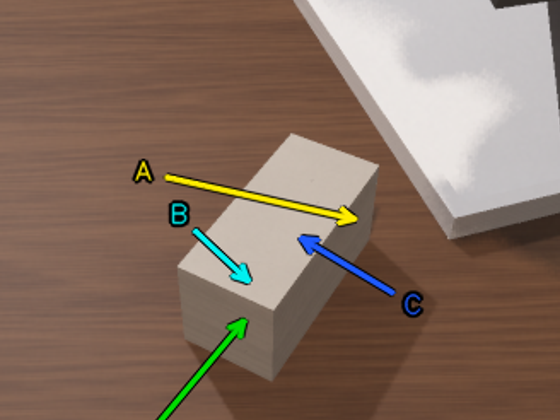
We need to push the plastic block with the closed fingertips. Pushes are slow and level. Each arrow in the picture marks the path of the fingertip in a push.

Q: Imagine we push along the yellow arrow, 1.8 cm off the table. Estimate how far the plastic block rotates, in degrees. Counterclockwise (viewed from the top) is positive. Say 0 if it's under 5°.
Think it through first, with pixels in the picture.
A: The push goes from [167, 177] to [354, 219].
In the picture, it goes mostly right.
The center of mass is at [282, 251].
The push's line passes above the center of mass.
Pushing right, above the center of mass, turns it clockwise.
Answer: -48
